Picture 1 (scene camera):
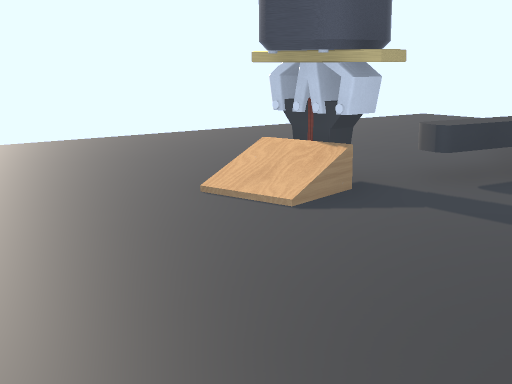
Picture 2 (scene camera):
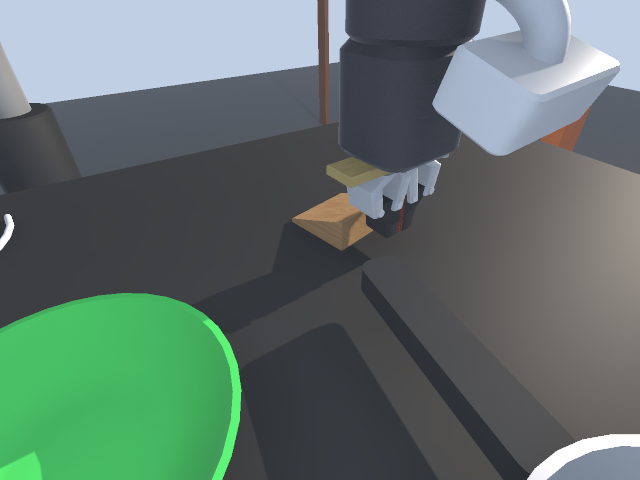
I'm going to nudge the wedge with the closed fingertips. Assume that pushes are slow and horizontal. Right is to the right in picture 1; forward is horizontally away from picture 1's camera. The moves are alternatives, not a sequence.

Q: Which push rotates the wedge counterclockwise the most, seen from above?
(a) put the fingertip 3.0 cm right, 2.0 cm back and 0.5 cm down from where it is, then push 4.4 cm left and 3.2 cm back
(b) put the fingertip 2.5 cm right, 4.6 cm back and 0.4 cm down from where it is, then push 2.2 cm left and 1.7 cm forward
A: (b)

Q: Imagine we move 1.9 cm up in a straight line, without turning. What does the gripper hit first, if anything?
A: Nothing
